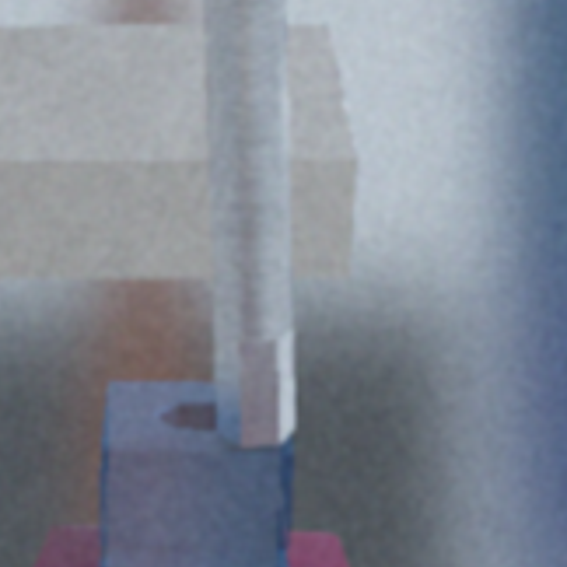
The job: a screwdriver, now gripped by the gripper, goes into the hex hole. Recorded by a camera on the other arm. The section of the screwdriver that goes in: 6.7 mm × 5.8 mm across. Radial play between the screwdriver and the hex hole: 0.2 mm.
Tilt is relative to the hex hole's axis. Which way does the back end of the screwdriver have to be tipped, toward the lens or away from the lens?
Away from the lens

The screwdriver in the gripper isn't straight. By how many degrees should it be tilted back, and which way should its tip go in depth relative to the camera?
2°, tip toward the camera

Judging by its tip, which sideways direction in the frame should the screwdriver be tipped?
Left

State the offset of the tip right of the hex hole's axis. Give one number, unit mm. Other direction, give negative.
5.3

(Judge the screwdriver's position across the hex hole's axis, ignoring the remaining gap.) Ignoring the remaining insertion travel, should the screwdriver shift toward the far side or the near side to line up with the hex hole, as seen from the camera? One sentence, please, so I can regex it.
It should shift toward the far side.

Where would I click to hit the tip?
[256, 434]

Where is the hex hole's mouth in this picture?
[196, 414]

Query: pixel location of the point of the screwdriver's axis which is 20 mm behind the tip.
[250, 215]

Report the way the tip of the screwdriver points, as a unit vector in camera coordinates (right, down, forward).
[0.04, 0.97, 0.25]

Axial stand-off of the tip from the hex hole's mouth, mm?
0.3 mm

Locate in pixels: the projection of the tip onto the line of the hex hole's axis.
[196, 411]

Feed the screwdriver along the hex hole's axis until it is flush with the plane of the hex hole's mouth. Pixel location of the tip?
[256, 437]

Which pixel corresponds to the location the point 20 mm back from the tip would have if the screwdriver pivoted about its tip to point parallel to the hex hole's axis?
[263, 213]
